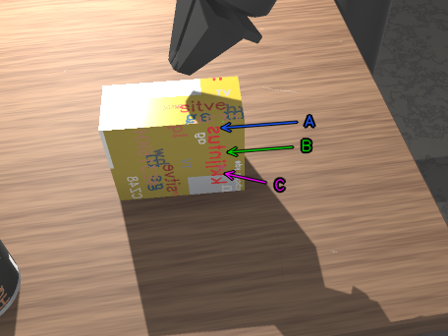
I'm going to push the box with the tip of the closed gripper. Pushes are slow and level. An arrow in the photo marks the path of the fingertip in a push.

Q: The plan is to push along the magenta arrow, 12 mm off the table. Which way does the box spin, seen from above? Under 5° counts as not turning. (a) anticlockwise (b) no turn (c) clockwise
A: b
